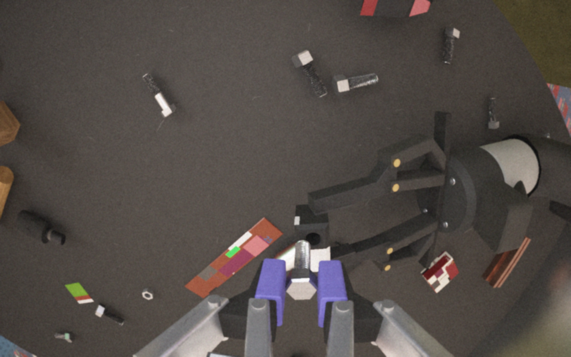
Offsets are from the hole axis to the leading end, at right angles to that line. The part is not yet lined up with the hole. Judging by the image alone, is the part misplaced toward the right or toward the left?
Toward the left
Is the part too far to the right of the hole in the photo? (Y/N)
N
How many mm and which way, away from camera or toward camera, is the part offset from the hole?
2.0 mm away from the camera.
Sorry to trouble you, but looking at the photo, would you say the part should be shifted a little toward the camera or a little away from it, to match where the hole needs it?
toward
